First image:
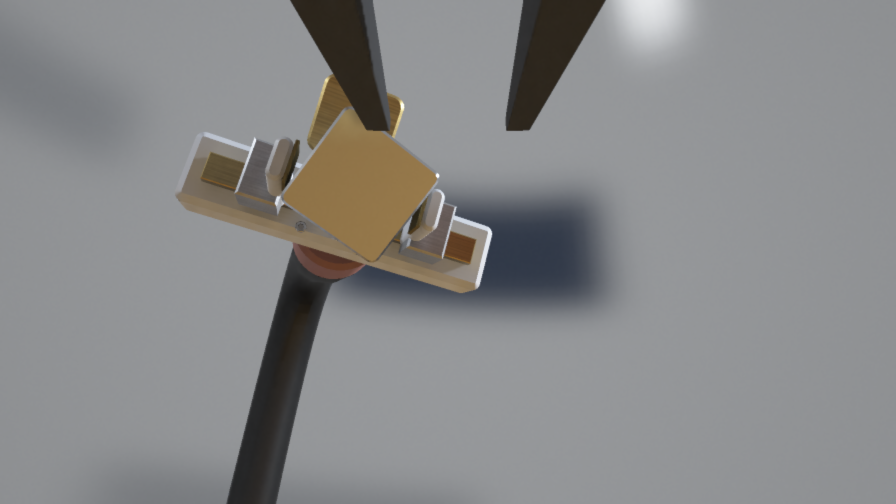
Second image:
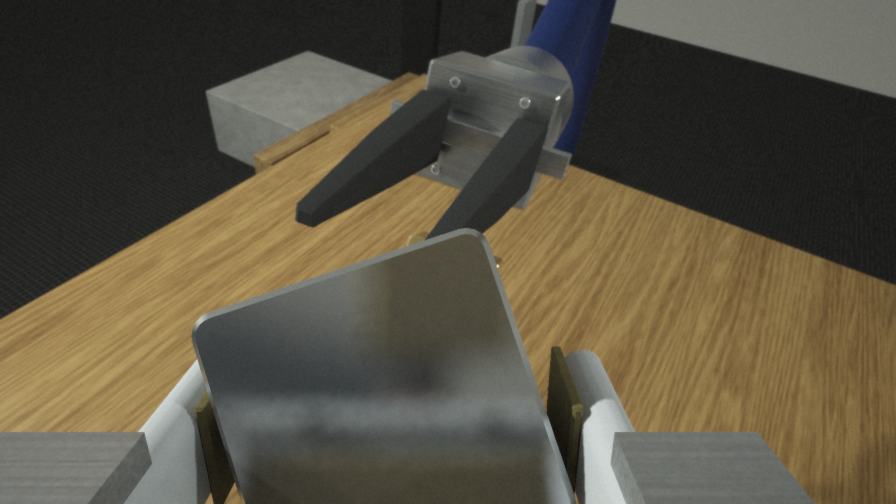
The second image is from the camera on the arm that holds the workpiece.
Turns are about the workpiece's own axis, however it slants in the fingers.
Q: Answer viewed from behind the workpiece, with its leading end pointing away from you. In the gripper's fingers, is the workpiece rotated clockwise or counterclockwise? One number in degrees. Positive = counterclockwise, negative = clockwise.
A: 18

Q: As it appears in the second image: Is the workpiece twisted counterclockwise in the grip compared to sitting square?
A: yes

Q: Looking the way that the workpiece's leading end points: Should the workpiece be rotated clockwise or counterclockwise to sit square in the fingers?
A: clockwise
